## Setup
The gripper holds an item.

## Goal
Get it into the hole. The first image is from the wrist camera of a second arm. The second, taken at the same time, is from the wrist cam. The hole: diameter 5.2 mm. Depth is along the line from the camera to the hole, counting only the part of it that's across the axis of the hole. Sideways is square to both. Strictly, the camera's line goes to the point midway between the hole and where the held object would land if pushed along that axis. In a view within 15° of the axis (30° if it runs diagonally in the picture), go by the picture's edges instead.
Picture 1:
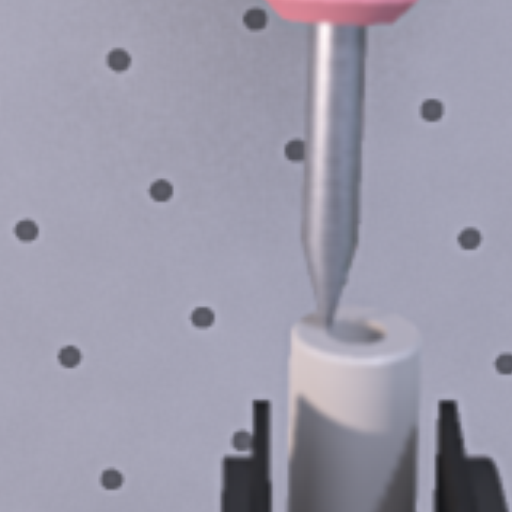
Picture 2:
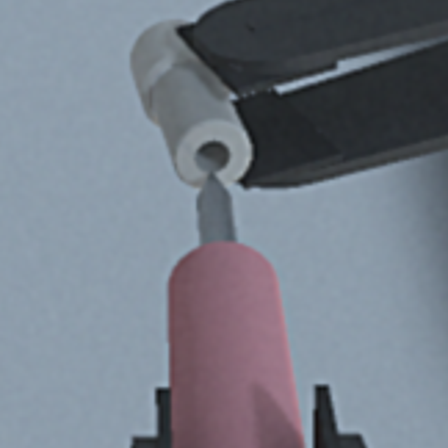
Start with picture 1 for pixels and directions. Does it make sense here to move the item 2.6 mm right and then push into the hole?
Not yet. Swing the item's tail end 8.7 degrees closer to the camera, pivoting on its tip. Then make that move, and guide it straight in.
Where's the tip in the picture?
(326, 326)
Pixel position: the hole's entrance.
(356, 331)
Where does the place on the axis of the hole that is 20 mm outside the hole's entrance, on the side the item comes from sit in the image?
(363, 103)
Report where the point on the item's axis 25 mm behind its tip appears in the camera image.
(337, 33)
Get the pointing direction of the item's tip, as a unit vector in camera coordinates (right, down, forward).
[-0.04, 1.00, -0.01]
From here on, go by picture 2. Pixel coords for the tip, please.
(211, 174)
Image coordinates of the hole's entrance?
(212, 156)
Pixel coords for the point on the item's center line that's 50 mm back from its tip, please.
(234, 409)
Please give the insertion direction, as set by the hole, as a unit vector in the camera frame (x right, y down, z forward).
[-0.16, -0.32, 0.93]
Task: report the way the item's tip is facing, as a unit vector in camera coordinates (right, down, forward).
[-0.01, -0.32, 0.95]
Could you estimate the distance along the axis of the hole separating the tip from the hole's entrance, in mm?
0.2 mm
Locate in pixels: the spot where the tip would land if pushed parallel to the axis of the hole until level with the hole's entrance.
(211, 173)
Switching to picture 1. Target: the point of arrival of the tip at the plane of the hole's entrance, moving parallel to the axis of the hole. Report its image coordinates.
(326, 328)
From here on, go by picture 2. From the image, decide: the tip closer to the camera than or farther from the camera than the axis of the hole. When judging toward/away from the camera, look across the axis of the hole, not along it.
farther
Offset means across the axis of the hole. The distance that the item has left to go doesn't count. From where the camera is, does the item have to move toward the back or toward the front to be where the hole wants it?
front
